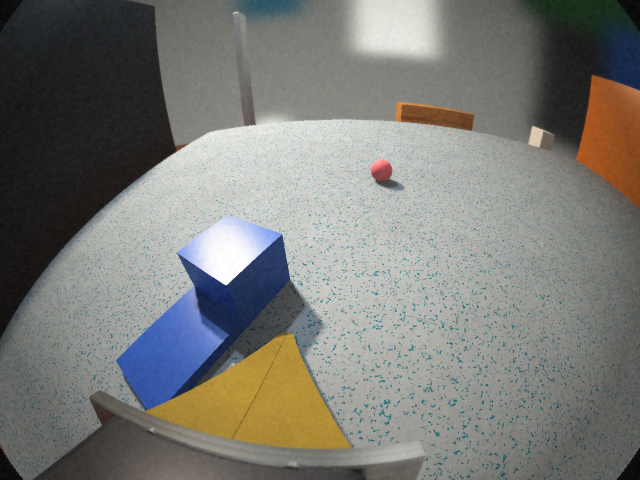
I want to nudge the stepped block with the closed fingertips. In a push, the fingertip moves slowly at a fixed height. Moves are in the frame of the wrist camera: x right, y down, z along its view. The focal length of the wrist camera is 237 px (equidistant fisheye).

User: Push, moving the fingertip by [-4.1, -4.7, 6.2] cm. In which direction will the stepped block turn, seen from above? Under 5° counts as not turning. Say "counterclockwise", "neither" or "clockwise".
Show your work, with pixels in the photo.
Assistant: The push goes from [287, 337] to [248, 250].
In the photo, it goes mostly up.
The center of mass is at [218, 288]. Projected to the push's height, it's at [223, 297].
The push's line passes right of the center of mass.
Pushing up, right of the center of mass, turns it counterclockwise.
Answer: counterclockwise
